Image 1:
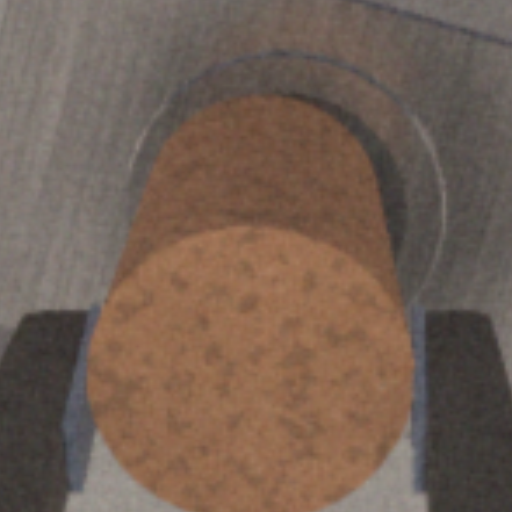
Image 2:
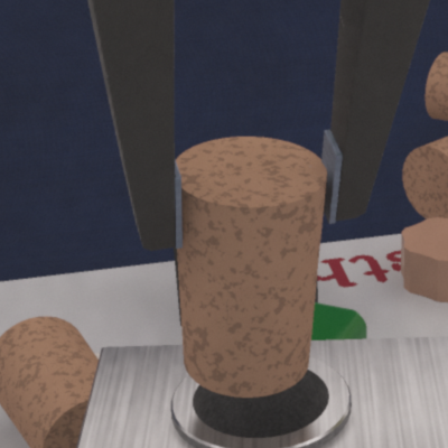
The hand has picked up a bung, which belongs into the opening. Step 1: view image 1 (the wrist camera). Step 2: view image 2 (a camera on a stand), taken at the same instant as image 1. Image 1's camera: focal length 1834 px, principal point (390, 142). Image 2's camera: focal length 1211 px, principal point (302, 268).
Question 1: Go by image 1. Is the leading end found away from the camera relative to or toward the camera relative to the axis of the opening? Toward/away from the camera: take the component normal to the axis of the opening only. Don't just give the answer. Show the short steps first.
Image 1: leading end at (263, 206), opening at (284, 212)
Image 2: leading end at (246, 358), opening at (260, 397)
Let g be the gap along the axis, d the offset away from image 1's camera, and s the offset to the right in image 1
s ≈ -2.4 mm
In image 1 it looks -0.2 mm out along the axis: 0.29 g + 0.96 d + 0.02 s = -0.2
In image 2 it looks 7.5 mm out along the axis: 0.83 g - 0.56 d = 7.5
Solving: g = 7.4 mm, d = -2.4 mm
Answer: toward
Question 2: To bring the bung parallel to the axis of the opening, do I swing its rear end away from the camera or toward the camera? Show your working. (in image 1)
If it were straight, the bung would be seen about 17° from end-on
It's seen about 21° from end-on
Its rear end leans 21 - 17 = 4° away from the camera, so its leading end points toward the camera
Answer: toward
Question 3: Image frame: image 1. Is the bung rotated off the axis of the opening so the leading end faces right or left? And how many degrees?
left, 4°
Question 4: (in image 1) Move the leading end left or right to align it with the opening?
right
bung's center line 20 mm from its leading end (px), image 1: (257, 281)
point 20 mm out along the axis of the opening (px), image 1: (272, 270)
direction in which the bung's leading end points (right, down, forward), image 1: [-0.04, -0.32, 0.95]
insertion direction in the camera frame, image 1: [0.00, -0.25, 0.97]
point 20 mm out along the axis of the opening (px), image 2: (256, 307)
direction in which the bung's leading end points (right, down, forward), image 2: [-0.04, 0.85, 0.53]
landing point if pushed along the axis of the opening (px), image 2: (248, 391)
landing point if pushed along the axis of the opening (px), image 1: (268, 186)
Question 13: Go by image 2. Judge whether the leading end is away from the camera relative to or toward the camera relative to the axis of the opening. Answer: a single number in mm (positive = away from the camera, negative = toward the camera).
2.4
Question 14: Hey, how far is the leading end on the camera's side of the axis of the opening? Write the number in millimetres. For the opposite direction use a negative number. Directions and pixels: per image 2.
-2.4
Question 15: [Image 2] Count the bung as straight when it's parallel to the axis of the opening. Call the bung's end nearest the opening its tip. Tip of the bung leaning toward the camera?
No
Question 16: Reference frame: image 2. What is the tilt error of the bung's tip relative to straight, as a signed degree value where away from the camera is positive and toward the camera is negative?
+4°
